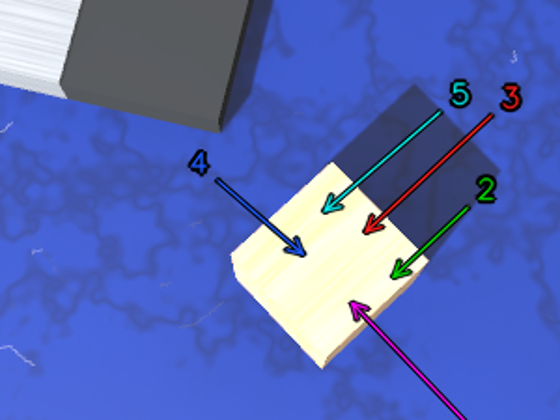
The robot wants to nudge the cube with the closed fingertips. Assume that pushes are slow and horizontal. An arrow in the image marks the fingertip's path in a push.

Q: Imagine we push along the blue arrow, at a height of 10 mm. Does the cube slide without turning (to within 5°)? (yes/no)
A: yes
